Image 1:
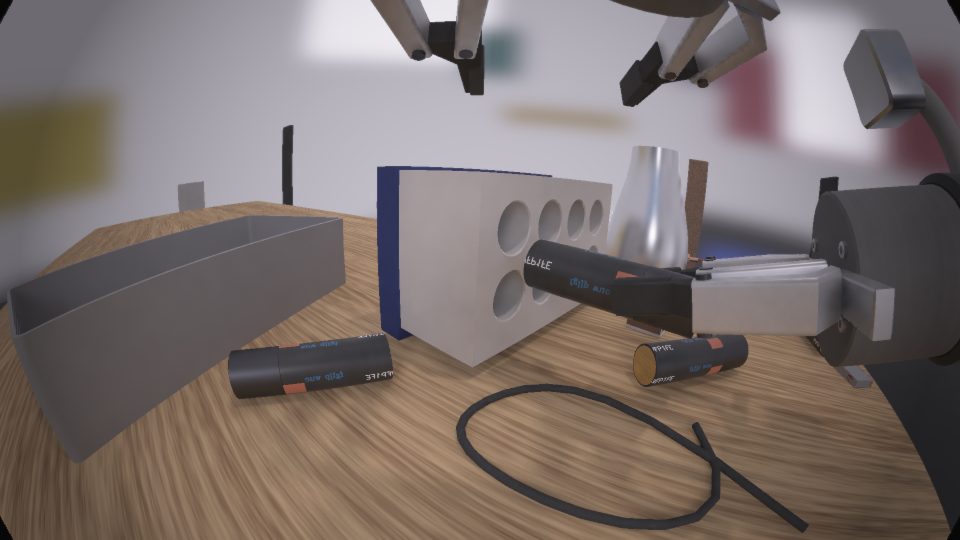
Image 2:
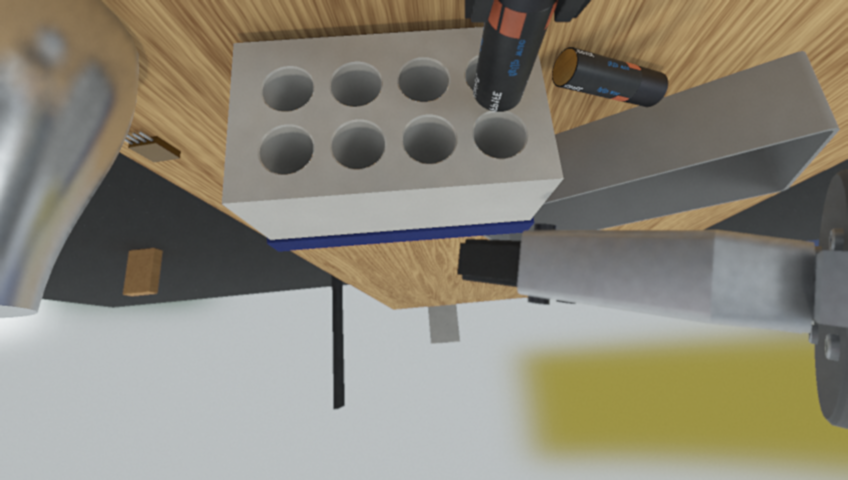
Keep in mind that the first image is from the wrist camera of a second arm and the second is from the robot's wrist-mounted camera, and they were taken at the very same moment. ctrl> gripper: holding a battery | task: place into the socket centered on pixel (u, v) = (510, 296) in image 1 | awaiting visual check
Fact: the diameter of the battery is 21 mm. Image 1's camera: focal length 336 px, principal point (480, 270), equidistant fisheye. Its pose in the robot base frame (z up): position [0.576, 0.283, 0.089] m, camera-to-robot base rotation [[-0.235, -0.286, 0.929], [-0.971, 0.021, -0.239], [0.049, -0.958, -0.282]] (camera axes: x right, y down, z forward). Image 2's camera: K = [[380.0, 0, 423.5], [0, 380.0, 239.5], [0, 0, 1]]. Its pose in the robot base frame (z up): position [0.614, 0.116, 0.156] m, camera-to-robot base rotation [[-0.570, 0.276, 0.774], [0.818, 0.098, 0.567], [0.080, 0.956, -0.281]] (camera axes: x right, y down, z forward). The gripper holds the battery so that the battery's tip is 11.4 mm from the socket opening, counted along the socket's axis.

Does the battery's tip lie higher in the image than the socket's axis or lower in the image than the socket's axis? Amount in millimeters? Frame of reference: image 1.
17 mm higher

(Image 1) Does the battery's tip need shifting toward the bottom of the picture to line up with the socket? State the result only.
yes

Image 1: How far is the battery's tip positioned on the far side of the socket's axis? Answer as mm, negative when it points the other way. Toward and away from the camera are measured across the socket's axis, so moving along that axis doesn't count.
-5
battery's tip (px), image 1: (536, 263)
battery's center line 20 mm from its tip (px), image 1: (578, 274)
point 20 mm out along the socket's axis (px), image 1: (547, 308)
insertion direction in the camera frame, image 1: [-0.75, -0.22, 0.63]
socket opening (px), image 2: (490, 74)
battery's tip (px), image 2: (497, 91)
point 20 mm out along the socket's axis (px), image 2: (499, 41)
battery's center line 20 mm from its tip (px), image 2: (507, 55)
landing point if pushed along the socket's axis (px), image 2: (492, 108)
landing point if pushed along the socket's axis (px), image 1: (515, 257)

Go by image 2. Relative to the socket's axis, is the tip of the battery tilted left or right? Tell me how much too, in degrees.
0°

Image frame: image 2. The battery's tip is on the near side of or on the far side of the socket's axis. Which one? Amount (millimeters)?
17 mm to the near side
